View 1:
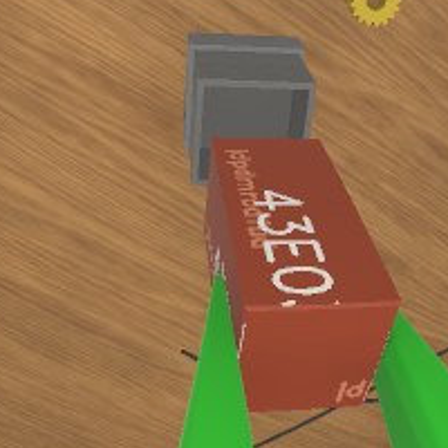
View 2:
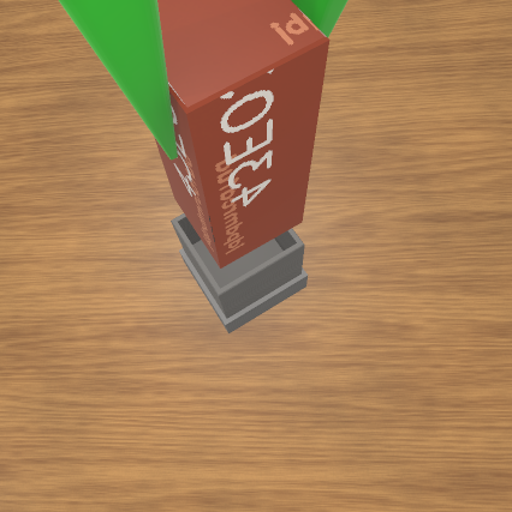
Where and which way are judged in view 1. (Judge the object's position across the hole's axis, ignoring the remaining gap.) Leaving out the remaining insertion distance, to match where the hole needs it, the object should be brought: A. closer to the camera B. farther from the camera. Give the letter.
A

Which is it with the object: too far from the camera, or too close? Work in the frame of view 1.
Too far from the camera, 5 mm.

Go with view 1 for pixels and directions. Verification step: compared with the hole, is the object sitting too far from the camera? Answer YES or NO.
YES

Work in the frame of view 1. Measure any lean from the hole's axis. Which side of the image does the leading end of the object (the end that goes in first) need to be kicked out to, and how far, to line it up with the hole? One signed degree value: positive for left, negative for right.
-2°

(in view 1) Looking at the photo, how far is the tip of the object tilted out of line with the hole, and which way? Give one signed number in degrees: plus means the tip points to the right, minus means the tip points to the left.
-2°

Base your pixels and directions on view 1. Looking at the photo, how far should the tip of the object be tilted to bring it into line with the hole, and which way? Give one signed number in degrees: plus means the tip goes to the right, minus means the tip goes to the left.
2°

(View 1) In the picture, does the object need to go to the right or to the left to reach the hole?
It needs to go to the right.

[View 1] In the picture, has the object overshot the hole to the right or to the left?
It has overshot to the left.
